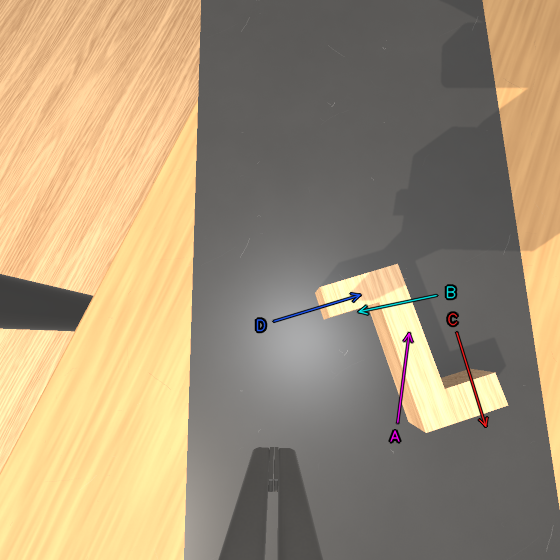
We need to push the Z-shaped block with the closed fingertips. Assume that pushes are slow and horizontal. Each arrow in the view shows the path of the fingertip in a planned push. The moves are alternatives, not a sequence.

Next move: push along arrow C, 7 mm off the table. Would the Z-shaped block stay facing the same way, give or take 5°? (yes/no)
no

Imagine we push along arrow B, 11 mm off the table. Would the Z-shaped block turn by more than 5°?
Yes
